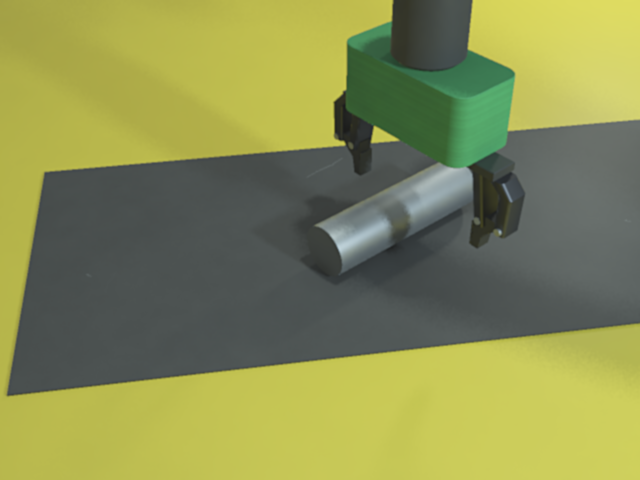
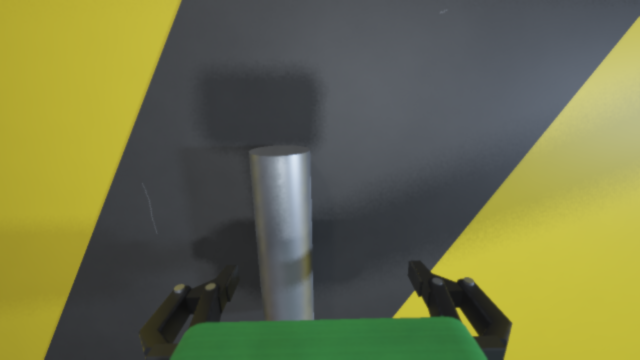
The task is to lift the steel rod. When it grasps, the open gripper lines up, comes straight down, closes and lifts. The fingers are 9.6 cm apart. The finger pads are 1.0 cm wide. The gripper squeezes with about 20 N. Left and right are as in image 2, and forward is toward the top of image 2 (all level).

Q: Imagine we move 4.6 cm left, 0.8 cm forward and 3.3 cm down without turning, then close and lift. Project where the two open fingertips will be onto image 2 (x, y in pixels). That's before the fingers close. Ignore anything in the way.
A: (184, 233) and (325, 229)

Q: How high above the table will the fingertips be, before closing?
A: 0.8 cm

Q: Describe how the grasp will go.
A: It's held firmly, and lifts cleanly.

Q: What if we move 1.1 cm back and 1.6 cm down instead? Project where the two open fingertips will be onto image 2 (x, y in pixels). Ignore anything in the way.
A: (247, 271) and (398, 268)

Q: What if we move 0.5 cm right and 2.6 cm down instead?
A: (257, 248) and (402, 244)

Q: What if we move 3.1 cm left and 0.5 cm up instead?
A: (179, 278) and (354, 273)
